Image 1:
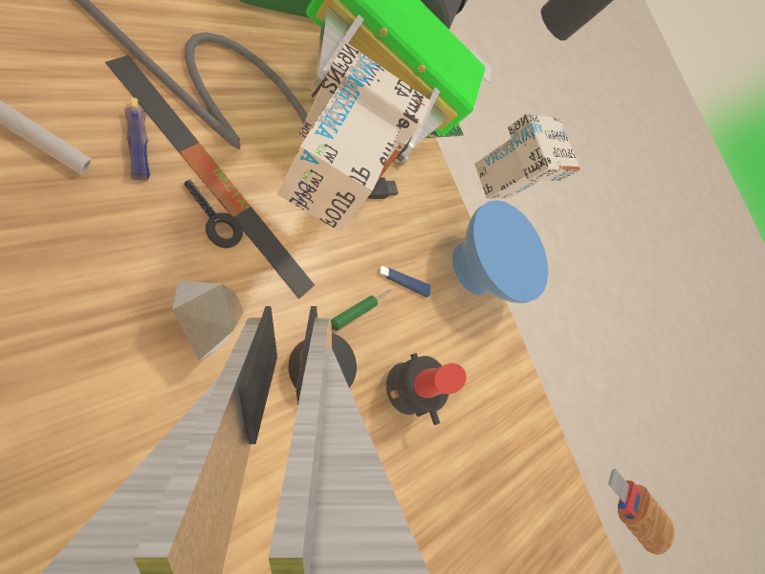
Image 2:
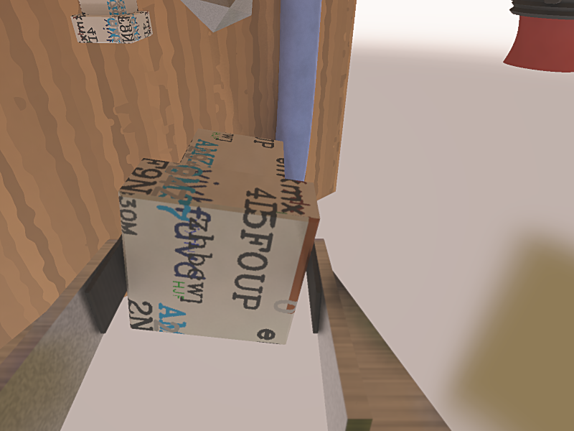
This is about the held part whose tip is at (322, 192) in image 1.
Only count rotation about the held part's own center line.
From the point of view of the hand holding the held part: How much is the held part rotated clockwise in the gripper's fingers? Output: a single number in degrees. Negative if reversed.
9.2
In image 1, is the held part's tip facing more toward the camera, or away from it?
Toward
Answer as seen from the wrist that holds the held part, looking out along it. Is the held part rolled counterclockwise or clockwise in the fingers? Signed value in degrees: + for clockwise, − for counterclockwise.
9.2
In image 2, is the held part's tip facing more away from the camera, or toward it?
Away
